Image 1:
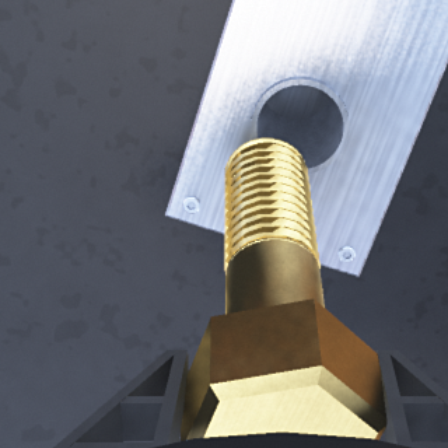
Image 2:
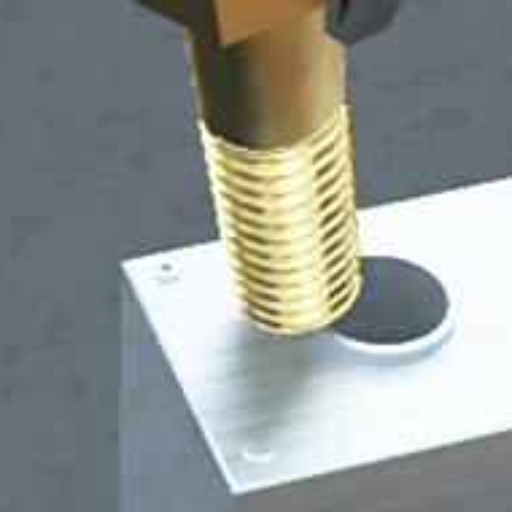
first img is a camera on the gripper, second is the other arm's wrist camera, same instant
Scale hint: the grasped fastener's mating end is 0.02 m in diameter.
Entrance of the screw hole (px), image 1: (300, 127)
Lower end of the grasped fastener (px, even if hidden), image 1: (265, 171)
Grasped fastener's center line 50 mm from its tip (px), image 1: (275, 310)
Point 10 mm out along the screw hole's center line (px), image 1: (301, 139)
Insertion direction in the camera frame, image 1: [0.00, -0.39, 0.92]
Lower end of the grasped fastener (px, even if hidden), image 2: (296, 283)
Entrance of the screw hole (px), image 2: (380, 299)
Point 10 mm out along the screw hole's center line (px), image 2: (388, 246)
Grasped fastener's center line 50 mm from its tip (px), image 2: (263, 33)
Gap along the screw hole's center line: 2.7 mm
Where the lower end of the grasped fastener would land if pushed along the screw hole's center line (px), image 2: (295, 297)
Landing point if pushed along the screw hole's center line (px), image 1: (266, 167)

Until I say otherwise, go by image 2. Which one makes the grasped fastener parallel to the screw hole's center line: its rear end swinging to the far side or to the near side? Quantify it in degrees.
Far side, 13 degrees

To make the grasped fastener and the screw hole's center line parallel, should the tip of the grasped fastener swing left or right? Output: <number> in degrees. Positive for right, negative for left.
-8

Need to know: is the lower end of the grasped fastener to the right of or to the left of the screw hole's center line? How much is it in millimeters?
Left, 12.8 mm

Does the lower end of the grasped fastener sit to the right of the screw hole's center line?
No

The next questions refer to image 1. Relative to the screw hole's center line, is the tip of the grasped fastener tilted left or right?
Left

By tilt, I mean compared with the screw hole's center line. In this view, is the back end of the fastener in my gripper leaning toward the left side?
No
